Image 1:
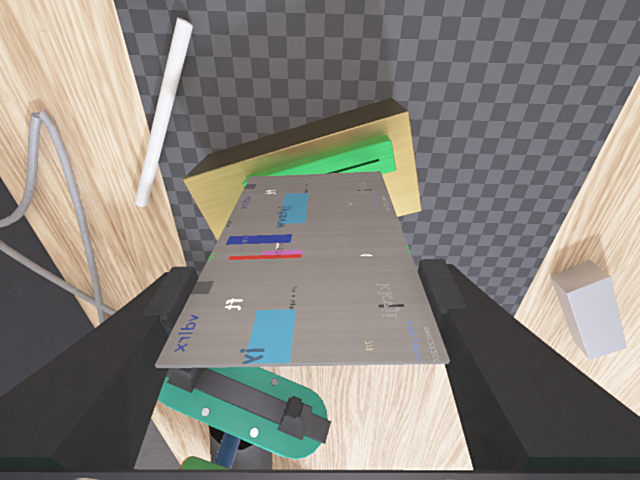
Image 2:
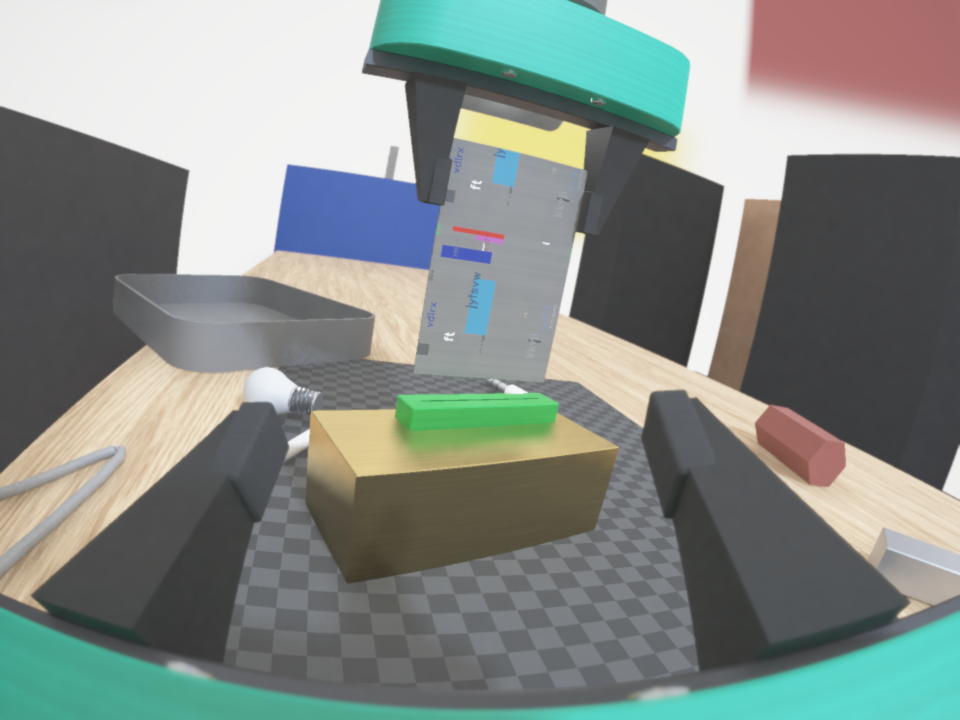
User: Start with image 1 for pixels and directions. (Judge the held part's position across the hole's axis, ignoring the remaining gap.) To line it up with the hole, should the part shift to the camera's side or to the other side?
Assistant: the other side
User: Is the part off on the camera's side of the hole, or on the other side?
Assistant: the camera's side
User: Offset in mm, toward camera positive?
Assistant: 3.7 mm
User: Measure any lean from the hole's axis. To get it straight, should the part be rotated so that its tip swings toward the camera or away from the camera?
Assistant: Away from the camera
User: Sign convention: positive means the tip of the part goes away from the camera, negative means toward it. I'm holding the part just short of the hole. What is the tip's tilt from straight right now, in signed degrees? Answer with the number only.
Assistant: -3
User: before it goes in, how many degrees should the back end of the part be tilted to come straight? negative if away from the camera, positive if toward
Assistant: +3°
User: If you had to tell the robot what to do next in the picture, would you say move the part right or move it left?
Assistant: I'd say move it right.
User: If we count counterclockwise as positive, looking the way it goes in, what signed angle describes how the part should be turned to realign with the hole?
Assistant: 13°
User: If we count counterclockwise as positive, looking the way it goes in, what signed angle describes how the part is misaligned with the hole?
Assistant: -13°
